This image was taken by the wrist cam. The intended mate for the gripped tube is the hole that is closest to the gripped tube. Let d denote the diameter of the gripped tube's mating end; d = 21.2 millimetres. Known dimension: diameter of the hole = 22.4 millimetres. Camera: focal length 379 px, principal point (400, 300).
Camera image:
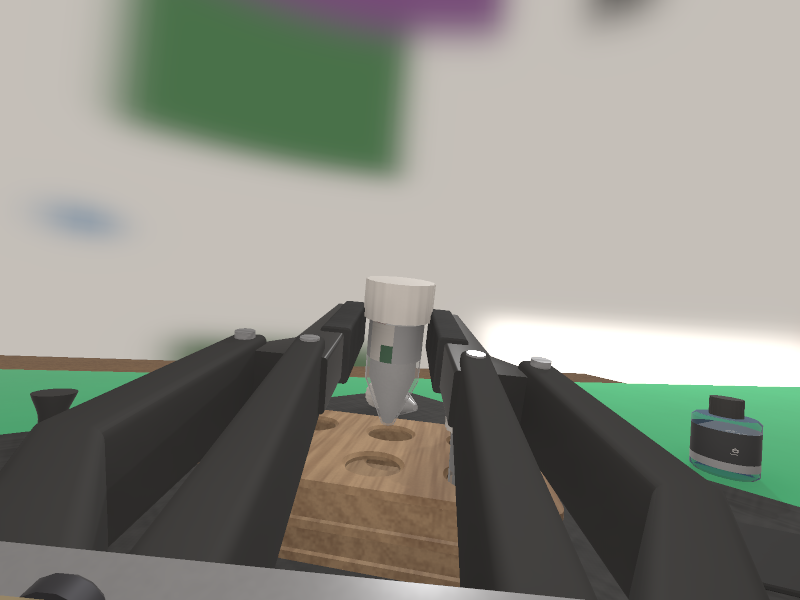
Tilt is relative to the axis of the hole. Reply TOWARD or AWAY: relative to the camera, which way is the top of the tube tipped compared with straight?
TOWARD
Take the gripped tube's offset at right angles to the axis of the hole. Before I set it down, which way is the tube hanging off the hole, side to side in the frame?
Right
